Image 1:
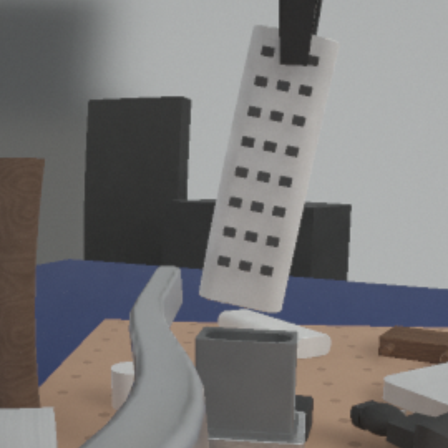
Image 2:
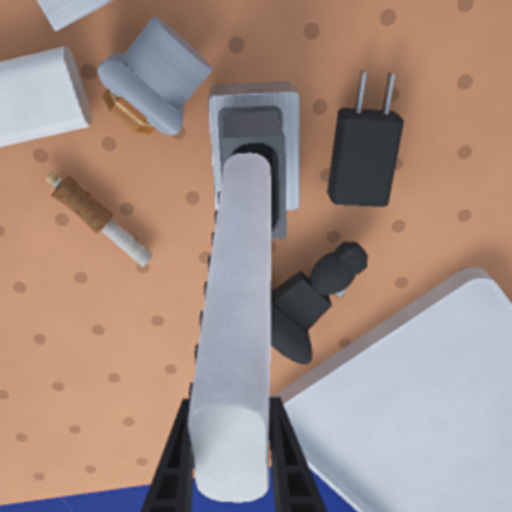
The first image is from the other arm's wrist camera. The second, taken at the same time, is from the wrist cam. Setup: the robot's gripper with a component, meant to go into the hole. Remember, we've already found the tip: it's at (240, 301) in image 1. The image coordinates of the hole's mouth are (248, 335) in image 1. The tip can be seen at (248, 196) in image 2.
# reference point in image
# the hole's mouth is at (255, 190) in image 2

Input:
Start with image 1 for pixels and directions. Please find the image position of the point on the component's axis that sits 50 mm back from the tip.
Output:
(264, 182)
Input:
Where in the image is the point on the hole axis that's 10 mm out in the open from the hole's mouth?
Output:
(248, 311)
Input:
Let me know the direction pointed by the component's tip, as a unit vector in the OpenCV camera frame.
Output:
[-0.22, 0.95, 0.22]
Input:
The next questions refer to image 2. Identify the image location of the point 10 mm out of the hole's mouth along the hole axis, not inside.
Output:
(256, 199)
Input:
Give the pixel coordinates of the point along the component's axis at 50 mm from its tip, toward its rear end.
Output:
(242, 282)
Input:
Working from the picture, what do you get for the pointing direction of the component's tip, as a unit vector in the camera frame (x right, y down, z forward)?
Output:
[0.04, -0.61, 0.79]
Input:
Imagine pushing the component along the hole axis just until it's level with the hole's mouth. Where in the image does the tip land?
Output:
(246, 182)
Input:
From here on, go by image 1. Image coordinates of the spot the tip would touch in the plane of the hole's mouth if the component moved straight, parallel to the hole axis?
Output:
(239, 336)
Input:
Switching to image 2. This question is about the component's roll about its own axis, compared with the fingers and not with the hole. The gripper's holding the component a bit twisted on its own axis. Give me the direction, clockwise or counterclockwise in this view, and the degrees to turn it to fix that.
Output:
Clockwise, 2.2°
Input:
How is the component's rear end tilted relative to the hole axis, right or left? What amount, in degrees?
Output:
left, 5.0°
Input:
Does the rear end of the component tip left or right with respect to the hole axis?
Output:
left
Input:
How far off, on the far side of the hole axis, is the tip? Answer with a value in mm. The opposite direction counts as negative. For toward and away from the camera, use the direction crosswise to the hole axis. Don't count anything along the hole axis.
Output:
-3.6
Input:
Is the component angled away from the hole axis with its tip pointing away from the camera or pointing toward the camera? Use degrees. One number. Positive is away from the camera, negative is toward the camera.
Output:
-9.4
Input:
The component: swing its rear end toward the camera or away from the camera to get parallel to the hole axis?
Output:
toward
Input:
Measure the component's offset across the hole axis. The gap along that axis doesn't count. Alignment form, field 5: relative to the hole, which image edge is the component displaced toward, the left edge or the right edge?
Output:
Left edge
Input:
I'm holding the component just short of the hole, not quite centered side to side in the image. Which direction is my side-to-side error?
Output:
Leftward.
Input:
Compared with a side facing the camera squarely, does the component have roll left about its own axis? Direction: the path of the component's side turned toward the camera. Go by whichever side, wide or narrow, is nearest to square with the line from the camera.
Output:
yes
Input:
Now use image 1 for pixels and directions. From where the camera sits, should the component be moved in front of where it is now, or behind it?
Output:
behind
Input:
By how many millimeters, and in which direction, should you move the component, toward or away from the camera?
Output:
2.9 mm away from the camera
